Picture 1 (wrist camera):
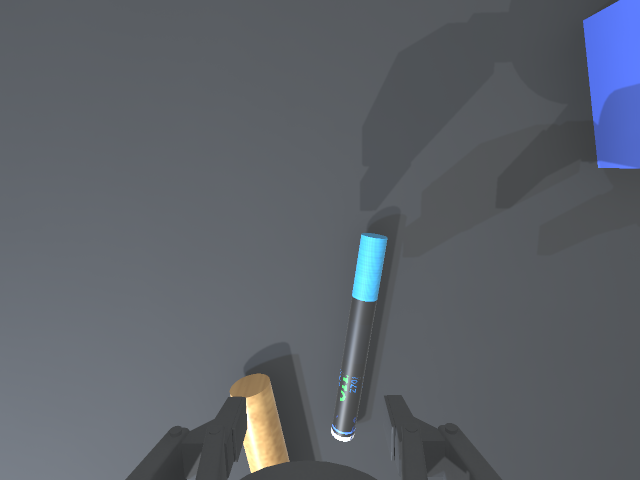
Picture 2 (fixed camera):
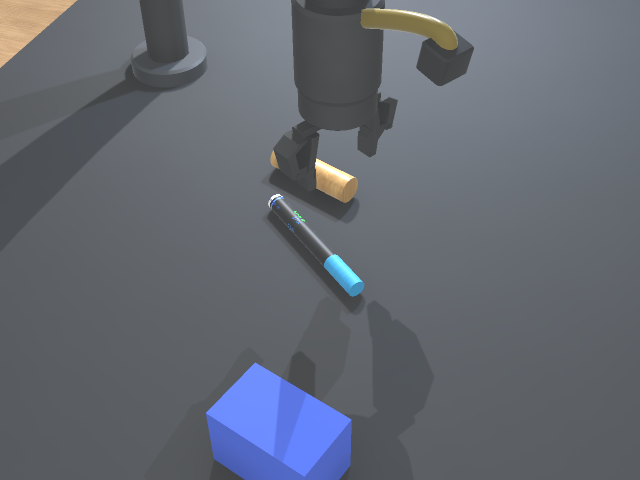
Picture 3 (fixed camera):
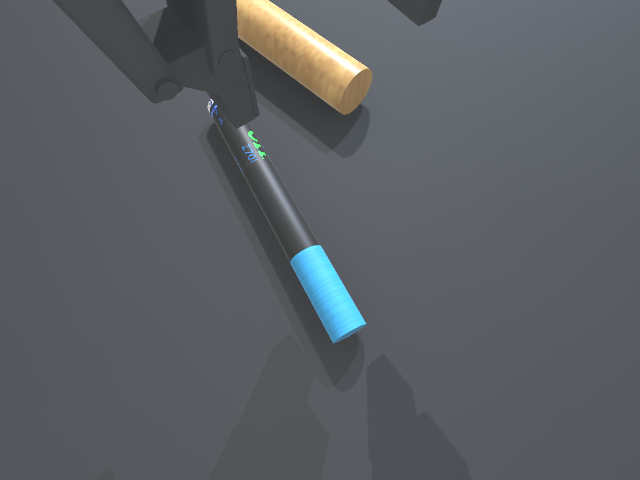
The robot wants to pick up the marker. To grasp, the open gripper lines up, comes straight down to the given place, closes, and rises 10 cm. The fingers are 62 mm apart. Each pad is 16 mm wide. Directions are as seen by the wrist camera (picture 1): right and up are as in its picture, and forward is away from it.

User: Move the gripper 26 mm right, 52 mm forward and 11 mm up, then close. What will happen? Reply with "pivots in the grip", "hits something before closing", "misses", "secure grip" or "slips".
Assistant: misses
